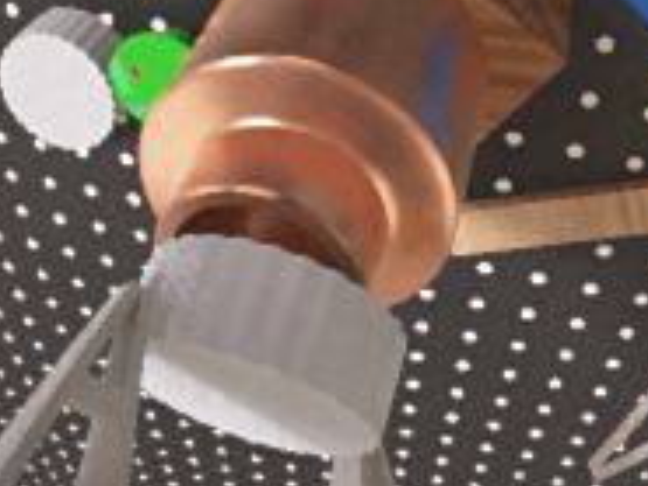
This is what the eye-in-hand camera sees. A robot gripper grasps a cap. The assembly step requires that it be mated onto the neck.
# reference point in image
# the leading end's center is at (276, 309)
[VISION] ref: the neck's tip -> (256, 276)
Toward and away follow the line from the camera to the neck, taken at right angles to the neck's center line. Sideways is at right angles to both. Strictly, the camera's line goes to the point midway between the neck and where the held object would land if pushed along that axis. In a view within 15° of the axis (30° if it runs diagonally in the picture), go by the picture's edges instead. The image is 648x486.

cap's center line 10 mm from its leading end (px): (256, 363)
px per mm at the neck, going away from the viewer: 3.7
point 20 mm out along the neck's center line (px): (218, 366)
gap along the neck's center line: 6.4 mm
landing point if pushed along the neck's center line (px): (287, 282)
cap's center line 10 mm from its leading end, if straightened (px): (258, 356)
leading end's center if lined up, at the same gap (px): (244, 303)
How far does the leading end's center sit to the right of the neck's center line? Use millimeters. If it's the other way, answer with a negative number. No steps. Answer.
5.2
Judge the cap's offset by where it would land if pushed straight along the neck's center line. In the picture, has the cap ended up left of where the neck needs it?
No
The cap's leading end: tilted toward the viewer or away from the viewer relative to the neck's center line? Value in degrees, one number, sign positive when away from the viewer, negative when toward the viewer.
-16
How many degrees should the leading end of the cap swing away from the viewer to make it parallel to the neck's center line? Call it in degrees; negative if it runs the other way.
16
